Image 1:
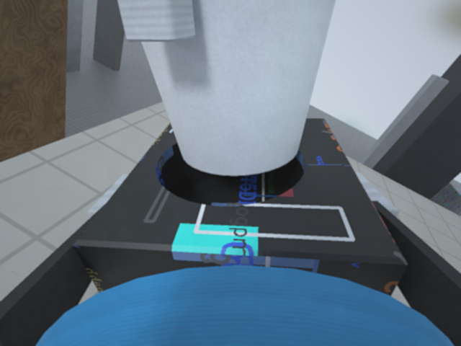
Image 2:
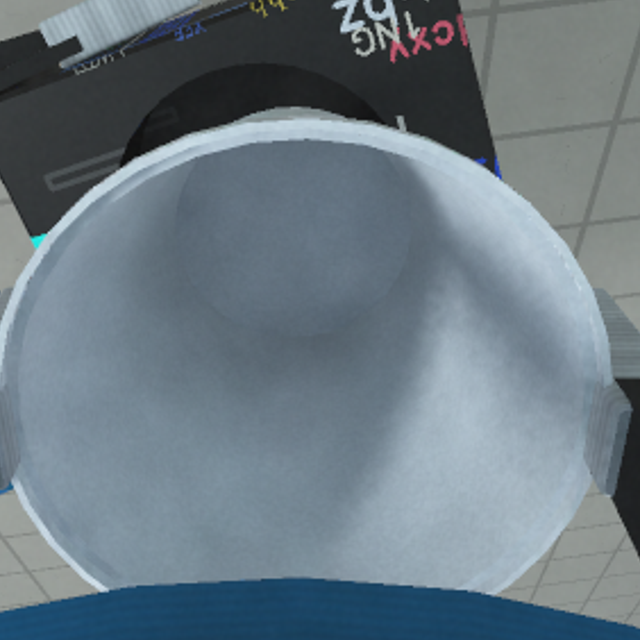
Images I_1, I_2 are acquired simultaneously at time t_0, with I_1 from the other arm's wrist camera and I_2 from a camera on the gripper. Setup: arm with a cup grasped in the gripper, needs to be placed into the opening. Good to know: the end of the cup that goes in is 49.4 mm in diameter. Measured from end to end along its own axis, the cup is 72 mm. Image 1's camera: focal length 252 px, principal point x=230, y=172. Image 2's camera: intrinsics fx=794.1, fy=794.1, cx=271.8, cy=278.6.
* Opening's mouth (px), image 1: x=230, y=158
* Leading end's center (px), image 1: x=239, y=145
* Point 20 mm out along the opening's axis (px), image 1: x=228, y=112
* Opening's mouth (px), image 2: x=263, y=216
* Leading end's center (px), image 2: x=293, y=229
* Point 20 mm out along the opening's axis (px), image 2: x=258, y=253
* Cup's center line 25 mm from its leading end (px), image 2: x=294, y=276
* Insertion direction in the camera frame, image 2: [0.03, -0.42, 0.91]
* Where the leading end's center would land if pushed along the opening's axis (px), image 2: x=293, y=223
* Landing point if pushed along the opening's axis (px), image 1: x=239, y=152

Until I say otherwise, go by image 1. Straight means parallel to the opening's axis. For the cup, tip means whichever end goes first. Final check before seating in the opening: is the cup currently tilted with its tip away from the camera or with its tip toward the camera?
It is tilted with its tip 2° toward the camera.

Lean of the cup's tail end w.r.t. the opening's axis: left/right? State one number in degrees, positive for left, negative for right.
2

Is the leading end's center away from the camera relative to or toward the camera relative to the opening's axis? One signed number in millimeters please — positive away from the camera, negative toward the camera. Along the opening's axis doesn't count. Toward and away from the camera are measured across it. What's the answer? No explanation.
5

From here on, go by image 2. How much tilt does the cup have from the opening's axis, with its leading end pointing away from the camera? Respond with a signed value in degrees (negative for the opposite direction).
2

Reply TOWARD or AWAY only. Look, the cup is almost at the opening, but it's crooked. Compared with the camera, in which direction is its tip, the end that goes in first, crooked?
AWAY
